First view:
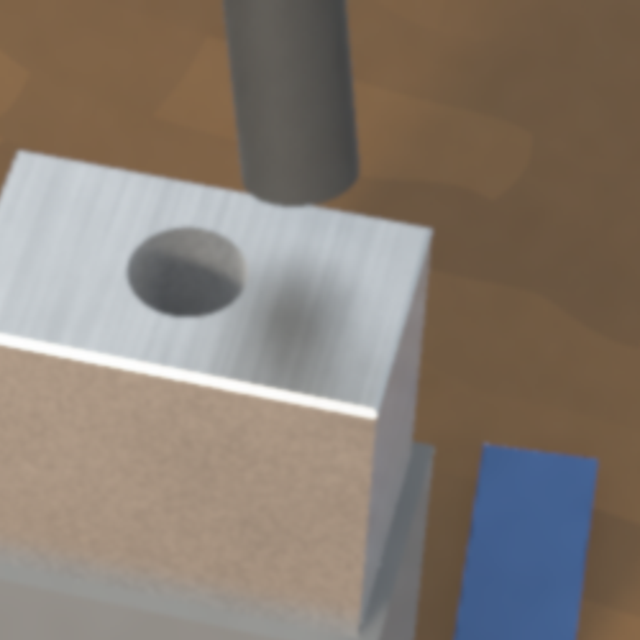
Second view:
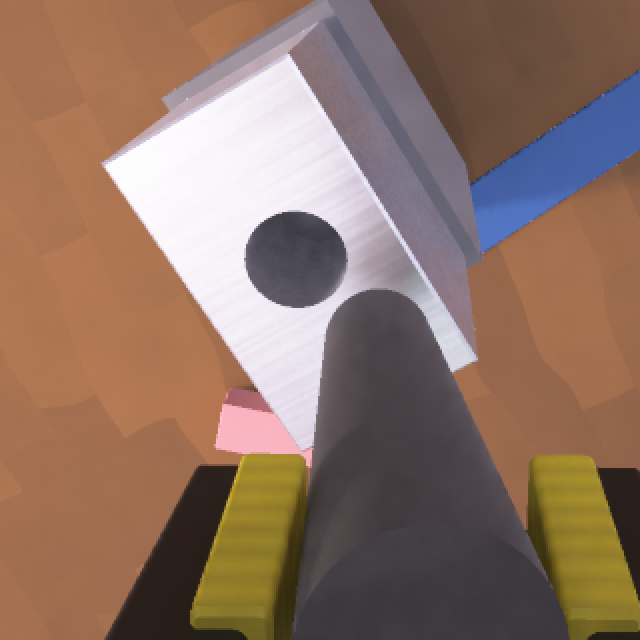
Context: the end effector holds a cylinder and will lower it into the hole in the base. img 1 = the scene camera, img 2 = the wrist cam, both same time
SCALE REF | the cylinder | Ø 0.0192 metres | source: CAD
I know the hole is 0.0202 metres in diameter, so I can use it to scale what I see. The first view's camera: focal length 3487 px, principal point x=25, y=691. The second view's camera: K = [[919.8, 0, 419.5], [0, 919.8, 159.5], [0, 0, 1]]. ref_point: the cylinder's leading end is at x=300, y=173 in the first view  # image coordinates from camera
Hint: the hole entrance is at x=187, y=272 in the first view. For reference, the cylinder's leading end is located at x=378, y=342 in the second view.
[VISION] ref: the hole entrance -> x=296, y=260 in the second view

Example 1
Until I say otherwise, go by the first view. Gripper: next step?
Swing the cylinder's rear end 6.7 deg to the right and 12.8 deg toward the viewer, pivoting on its tip. Move the cylinder 18 mm to the left and 6 mm toward the viewer. Then push it straight in.
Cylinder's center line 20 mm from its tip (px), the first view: x=290, y=67
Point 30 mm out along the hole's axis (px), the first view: x=189, y=144
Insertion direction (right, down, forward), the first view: [0.03, 0.58, 0.82]
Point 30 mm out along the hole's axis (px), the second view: x=271, y=325
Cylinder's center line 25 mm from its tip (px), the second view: x=384, y=376
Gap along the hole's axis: 17 mm
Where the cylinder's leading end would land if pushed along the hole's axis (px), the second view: x=382, y=303
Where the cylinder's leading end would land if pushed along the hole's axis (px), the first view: x=297, y=247
